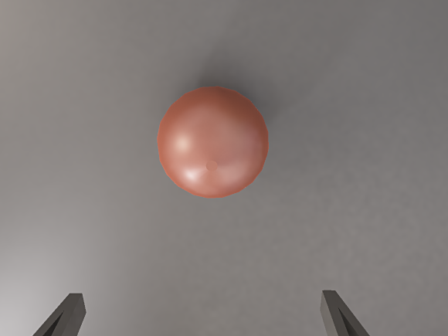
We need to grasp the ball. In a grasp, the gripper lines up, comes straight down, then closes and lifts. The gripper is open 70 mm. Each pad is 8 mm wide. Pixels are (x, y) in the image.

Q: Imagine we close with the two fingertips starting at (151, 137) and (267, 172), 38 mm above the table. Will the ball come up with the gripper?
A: Yes.
